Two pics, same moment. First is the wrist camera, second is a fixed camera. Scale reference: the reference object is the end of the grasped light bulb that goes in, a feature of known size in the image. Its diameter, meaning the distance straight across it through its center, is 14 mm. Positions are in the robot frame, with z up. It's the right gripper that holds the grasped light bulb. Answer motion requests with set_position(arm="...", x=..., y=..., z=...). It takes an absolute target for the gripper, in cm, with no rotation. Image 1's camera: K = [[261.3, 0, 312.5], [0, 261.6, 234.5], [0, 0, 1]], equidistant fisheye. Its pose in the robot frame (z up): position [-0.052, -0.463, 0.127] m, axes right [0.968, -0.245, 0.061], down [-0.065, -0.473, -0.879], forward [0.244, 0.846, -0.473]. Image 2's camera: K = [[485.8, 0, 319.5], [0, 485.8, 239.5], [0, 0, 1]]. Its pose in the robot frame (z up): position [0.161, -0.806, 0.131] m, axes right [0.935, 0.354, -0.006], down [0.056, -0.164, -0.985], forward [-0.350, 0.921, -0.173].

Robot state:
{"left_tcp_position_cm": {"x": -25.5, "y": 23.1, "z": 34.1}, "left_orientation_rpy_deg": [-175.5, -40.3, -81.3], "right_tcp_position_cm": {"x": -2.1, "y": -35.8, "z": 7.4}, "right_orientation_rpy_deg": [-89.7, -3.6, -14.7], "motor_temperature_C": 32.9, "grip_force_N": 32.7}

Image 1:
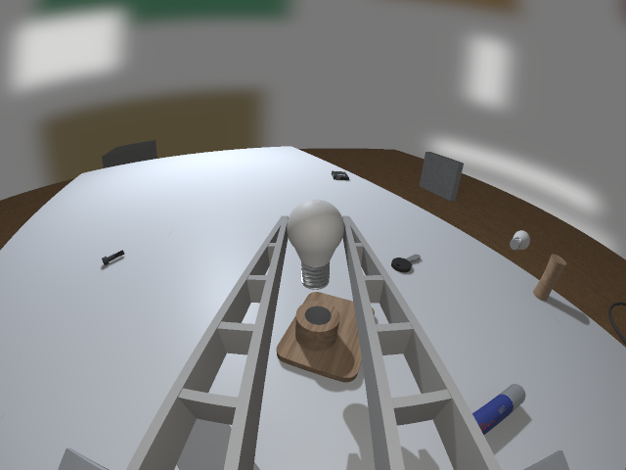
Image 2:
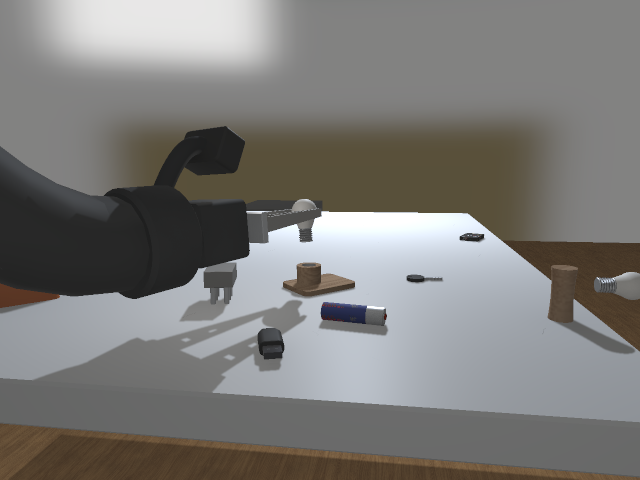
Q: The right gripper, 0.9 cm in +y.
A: set_position(arm="right", x=-2.1, y=-34.9, z=7.4)
